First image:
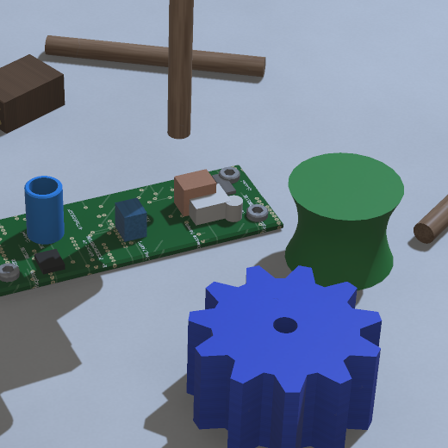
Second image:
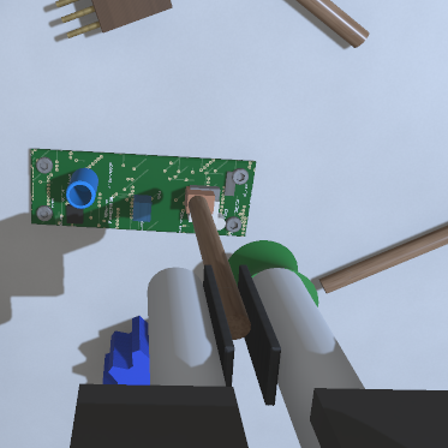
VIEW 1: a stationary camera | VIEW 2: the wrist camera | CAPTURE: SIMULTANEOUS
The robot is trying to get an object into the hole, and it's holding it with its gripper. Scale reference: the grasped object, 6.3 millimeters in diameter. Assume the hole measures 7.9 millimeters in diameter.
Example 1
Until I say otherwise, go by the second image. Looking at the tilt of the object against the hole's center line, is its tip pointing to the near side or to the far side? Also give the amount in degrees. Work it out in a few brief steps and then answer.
Tip at (197, 204)
50 mm back along its center line: (220, 278)
If it were straight, that would be at (219, 278)
The difference has a component of 0.1 px to the far side
At about 3.64 px/mm, that's 0.1 / 3.64 = 0.0 mm
Its back end leans asin(0.0 / 50) = 0° that way
Final answer: 0 deg

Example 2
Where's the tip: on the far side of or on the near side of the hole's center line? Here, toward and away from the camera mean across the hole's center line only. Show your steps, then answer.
The second image: tip at (197, 204), hole at (80, 195)
The first image: tip at (178, 132), hole at (43, 186)
Let g be the gap along the axis, d the offset away from the second image's camera, and s the offset to the right in the second image
s ≈ 39.8 mm
In the second image it looks -8.1 mm out along the axis: 0.36 g + 0.89 d - 0.28 s = -8.1
In the first image it looks 12.8 mm out along the axis: 0.81 g - 0.55 d + 0.21 s = 12.8
Solving: g = 6.1 mm, d = 0.9 mm
Final answer: Far side
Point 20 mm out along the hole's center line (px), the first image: (40, 124)
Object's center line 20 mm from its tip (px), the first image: (180, 70)
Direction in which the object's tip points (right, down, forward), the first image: [0.02, 0.79, 0.61]
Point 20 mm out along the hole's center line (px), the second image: (74, 217)
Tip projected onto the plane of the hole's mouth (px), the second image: (195, 197)
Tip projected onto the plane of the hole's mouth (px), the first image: (178, 151)
